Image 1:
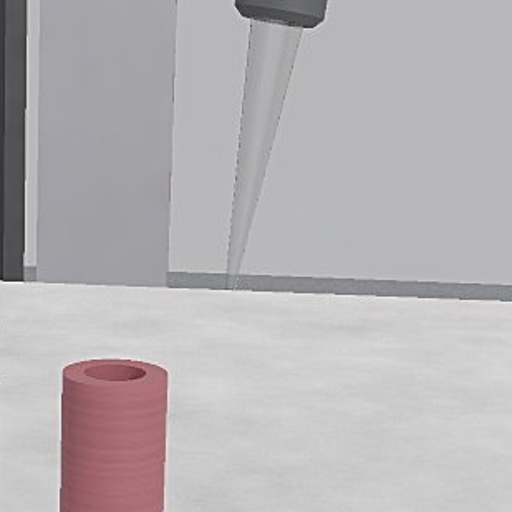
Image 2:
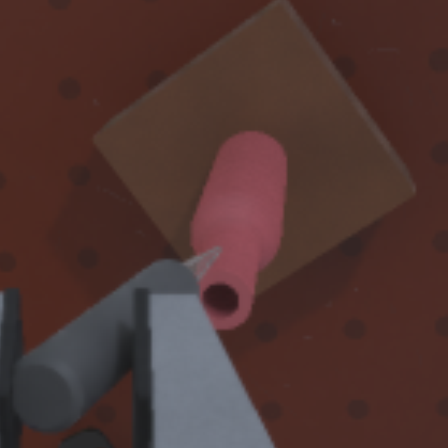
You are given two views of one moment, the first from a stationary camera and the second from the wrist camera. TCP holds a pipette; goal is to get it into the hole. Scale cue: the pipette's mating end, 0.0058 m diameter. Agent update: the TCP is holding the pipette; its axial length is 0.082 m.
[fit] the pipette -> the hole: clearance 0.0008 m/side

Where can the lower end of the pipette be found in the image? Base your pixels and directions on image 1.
[229, 289]
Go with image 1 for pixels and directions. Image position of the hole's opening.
[115, 372]
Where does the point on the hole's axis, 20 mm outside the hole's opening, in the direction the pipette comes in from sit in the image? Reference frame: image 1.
[119, 203]
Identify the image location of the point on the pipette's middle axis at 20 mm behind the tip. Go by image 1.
[261, 110]
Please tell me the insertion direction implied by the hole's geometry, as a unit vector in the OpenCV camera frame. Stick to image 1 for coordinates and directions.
[-0.03, 0.96, 0.28]
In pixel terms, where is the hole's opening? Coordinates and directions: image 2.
[220, 300]
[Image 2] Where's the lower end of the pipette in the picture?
[219, 248]
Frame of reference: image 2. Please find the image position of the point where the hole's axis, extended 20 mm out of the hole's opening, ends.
[211, 337]
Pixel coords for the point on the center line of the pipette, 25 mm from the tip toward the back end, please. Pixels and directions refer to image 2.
[179, 281]
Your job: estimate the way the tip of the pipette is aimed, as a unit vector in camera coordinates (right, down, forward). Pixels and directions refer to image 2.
[0.35, -0.21, 0.91]
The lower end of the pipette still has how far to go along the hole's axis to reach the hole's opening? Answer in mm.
12 mm
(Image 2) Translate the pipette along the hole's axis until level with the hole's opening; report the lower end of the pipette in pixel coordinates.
[224, 231]
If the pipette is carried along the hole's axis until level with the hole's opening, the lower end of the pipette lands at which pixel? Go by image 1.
[225, 391]
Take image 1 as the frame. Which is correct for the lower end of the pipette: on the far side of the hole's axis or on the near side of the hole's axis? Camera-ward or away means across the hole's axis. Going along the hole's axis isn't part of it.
near side
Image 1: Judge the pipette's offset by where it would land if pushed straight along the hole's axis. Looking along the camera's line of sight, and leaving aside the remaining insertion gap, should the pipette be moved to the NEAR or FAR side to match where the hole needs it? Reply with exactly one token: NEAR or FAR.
FAR
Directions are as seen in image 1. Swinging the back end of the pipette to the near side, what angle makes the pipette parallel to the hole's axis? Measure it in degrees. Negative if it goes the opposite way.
8
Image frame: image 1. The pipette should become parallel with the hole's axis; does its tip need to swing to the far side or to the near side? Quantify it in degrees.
8° to the far side
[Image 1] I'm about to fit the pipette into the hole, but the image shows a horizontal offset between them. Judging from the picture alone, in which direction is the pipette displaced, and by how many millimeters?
Right, 13 mm.
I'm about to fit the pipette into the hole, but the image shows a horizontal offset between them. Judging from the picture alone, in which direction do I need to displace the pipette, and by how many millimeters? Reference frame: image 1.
Left, 13 mm.
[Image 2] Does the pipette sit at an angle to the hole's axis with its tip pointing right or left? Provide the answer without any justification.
right
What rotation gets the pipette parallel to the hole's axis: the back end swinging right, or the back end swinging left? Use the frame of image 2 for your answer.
right
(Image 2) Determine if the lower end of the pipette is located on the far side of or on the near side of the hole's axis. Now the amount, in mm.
14 mm to the near side
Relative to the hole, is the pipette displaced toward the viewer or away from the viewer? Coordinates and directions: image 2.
Toward the viewer
